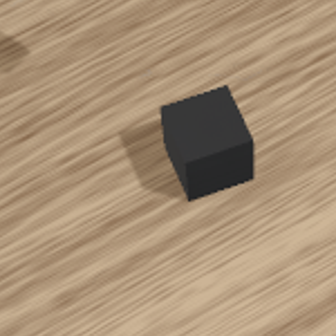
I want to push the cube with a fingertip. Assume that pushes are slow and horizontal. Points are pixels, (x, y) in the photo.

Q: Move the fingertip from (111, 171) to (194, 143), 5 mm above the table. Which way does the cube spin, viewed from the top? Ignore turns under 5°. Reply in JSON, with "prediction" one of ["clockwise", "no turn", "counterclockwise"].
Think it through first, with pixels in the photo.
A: In the photo, it goes mostly right.
The center of mass is at (207, 143). Projected to the push's height, it's at (208, 156).
The push's line passes above the center of mass.
Pushing right, above the center of mass, turns it clockwise.
Answer: {"prediction": "clockwise"}
